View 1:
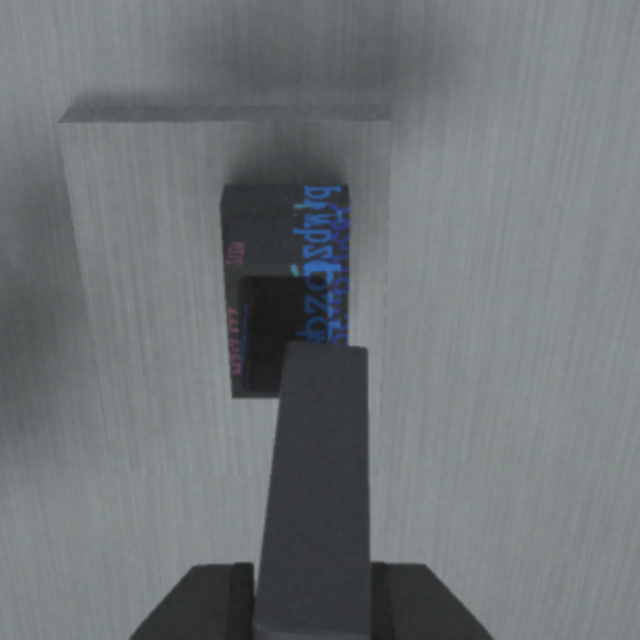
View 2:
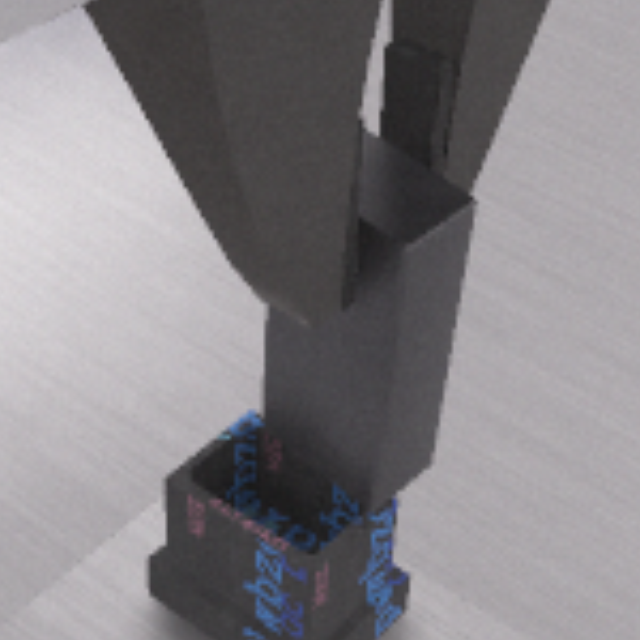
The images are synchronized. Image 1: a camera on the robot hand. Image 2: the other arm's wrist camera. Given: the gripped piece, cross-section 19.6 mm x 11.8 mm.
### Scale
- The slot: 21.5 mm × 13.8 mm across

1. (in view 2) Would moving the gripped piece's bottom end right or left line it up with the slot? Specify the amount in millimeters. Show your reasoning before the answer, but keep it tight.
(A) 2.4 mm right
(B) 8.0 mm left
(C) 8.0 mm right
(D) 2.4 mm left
Leading end at (346, 446), slot at (281, 486)
Gap along the axis ≈ 6.6 mm
Pushed straight in, it lands at (343, 481)
Its miss has a component of 62.1 px right
Scale that way ≈ 7.76 px/mm
Offset = 62.1 / 7.76 = 8.0 mm
So: B
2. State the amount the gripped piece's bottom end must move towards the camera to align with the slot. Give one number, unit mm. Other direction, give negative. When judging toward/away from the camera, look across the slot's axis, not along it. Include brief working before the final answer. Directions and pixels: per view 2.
View 2: leading end at (346, 446), slot at (281, 486)
View 1: leading end at (322, 392), slot at (283, 335)
Let g be the gap along the axis, d the offset away from view 2's camera, and s the offset to the right in view 2
s ≈ 8.0 mm
In view 2 it looks 5.3 mm out along the axis: 0.69 g + 0.73 d - 0.02 s = 5.3
In view 1 it looks 8.0 mm out along the axis: 0.59 g - 0.53 d + 0.61 s = 8.0
Solving: g = 6.5 mm, d = 1.3 mm
So: 1.3
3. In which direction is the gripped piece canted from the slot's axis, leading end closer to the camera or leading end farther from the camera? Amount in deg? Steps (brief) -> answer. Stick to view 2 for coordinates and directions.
Leading end at (346, 446)
30 mm back along its center line: (364, 272)
If it were straight, that would be at (359, 258)
The difference has a component of 12.8 px closer to the camera
At about 5.55 px/mm, that's 12.8 / 5.55 = 2.3 mm
Its tail end leans asin(2.3 / 30) = 4° that way, so its leading end points farther from the camera
So: 4° farther
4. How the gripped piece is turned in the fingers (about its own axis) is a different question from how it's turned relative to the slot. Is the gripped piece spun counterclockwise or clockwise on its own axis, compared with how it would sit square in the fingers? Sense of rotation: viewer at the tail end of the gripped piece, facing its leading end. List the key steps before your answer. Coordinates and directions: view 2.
Across its leading end, its midline runs from (290, 404) to (404, 489)
Square in the fingers, that would run from (287, 407) to (407, 486)
So it's rolled about 4° clockwise
So: clockwise
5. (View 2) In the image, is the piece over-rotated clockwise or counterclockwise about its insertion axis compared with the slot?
clockwise
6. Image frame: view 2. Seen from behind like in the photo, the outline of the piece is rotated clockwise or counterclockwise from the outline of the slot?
clockwise
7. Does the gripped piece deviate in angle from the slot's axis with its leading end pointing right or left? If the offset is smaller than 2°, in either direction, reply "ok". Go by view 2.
ok
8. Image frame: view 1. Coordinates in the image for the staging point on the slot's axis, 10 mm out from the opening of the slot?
(281, 377)
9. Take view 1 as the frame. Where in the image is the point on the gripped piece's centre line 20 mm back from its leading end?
(316, 503)
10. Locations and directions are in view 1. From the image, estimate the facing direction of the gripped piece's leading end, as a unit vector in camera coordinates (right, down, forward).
[0.07, -0.51, 0.86]
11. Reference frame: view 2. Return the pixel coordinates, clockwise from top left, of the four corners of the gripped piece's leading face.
(258, 428), (322, 381), (435, 463), (372, 515)
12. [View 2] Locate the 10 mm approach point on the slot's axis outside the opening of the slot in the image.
(283, 430)
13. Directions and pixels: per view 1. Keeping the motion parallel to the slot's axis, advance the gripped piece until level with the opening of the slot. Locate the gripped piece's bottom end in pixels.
(322, 365)
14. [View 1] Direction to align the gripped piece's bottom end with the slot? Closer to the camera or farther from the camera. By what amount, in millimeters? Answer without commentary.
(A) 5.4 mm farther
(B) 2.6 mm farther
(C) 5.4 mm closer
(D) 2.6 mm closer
C
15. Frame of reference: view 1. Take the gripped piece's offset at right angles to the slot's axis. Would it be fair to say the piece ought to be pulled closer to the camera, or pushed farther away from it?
pulled
